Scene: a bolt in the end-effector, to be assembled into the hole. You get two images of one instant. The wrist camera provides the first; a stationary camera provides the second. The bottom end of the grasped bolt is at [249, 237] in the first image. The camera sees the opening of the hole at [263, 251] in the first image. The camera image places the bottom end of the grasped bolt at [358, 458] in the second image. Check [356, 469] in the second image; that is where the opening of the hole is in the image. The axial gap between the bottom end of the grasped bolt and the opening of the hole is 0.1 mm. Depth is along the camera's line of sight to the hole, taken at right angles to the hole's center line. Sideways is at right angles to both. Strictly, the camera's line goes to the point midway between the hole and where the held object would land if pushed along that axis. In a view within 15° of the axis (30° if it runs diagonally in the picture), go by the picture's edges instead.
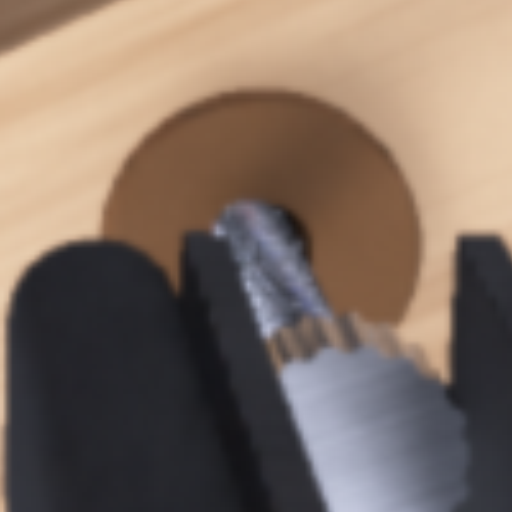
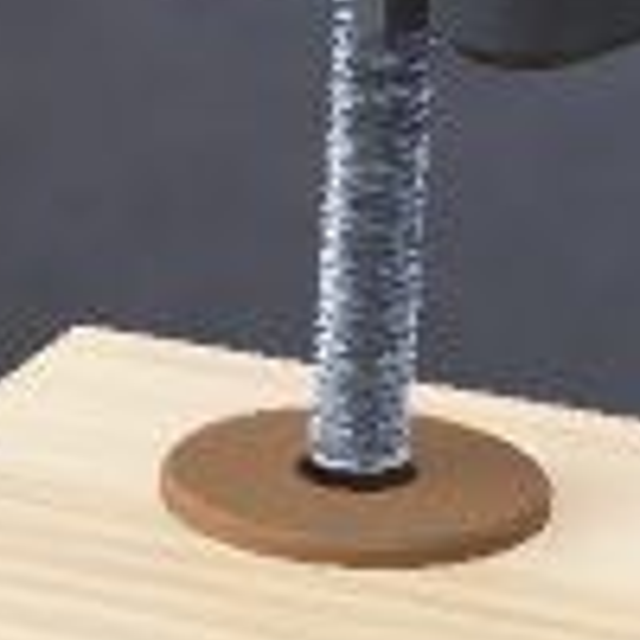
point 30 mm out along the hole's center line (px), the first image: [369, 478]
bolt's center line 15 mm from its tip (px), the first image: [296, 338]
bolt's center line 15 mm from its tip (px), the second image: [376, 167]
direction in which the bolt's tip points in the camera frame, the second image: [-0.05, 0.91, 0.41]
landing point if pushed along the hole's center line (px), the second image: [358, 461]
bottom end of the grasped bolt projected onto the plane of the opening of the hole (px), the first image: [249, 236]

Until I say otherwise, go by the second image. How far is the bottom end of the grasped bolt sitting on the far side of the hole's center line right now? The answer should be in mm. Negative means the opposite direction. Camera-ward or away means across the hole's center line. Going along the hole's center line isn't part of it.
1.3

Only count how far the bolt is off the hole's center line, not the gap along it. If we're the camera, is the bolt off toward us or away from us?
away from us

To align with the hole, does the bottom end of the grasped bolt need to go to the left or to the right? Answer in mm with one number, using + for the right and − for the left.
0.0
